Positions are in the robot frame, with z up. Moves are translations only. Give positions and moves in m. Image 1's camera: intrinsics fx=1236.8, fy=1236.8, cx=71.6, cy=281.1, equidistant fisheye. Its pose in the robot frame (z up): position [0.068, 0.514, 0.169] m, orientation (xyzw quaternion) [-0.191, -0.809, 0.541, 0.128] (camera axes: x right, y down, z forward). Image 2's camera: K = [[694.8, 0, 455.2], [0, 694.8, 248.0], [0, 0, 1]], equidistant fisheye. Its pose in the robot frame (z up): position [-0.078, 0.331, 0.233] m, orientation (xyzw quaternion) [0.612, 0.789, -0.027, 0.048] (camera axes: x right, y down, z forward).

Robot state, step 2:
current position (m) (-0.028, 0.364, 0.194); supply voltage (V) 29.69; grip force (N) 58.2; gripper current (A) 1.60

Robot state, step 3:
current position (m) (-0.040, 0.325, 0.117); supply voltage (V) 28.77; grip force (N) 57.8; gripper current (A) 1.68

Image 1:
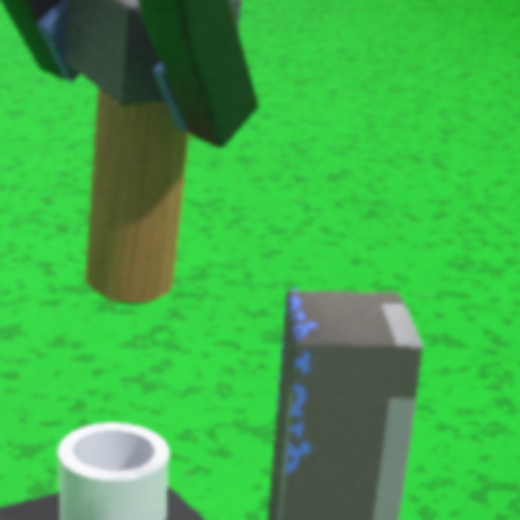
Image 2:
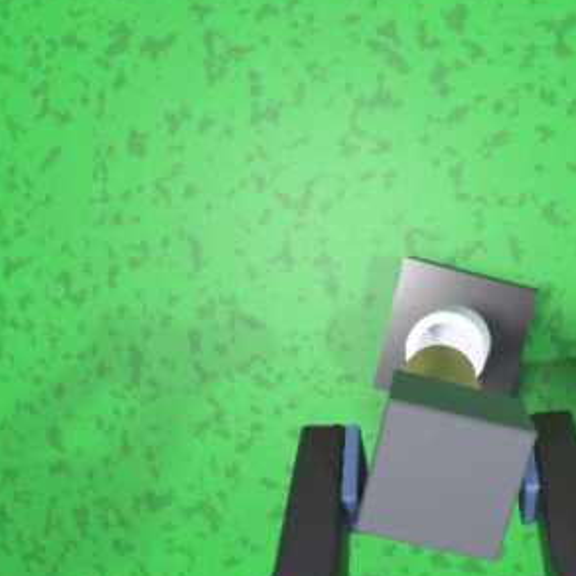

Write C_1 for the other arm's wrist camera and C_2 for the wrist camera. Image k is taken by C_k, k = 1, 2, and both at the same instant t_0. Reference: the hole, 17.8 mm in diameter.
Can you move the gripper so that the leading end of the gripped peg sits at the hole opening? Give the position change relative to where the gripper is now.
(0.001, -0.003, -0.038)
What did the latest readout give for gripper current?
1.68 A
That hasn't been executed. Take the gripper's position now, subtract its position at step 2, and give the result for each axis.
(-0.012, -0.039, -0.077)
